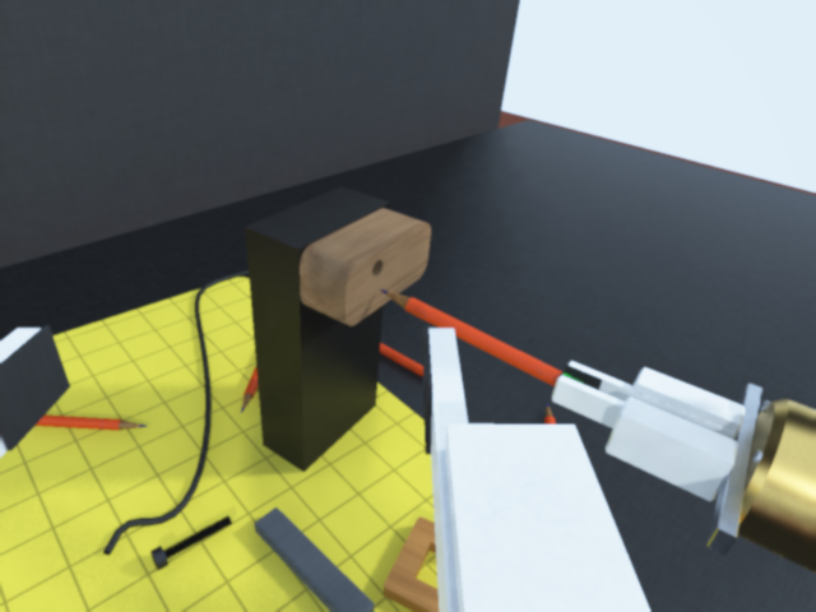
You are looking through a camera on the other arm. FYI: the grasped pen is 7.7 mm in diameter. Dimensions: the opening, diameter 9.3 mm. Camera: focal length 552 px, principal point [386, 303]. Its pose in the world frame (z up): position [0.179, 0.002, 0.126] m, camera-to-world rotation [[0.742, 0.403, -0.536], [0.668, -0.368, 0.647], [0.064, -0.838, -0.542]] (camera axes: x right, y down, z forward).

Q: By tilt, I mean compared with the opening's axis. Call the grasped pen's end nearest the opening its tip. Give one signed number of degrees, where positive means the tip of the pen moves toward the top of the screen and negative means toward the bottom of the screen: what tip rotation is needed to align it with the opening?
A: -4

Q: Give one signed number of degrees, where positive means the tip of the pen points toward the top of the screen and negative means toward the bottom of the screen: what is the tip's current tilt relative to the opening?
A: 4

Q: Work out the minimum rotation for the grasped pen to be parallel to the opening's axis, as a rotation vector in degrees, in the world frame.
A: [1, -6, -2]

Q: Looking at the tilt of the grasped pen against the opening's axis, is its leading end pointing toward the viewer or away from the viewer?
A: toward

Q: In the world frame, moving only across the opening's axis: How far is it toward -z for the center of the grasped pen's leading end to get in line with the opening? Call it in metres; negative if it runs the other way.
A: -0.0130

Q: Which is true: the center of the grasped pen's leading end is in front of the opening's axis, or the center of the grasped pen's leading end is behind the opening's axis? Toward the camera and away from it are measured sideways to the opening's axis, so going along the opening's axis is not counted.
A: behind

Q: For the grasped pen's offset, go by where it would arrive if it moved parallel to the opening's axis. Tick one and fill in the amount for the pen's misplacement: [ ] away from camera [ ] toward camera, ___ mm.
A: Away from camera, 8.8 mm

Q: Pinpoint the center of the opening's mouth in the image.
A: [377, 268]

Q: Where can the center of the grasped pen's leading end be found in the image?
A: [380, 289]

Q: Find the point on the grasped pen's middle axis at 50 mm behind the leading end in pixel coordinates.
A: [463, 331]

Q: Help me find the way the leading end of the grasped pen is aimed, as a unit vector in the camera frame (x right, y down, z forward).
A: [-0.83, -0.42, 0.37]

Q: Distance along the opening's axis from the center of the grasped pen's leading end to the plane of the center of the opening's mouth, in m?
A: 0.0019 m

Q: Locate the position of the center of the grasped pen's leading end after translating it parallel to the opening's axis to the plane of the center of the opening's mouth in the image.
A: [378, 288]
